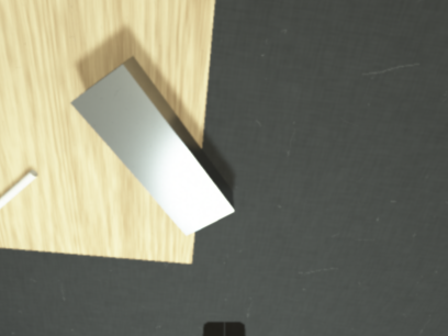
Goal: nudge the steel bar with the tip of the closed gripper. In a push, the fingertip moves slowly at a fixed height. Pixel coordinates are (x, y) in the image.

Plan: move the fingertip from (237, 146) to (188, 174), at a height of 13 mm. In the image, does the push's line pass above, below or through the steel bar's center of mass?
Below it

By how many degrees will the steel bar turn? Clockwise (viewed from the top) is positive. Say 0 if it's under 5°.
19
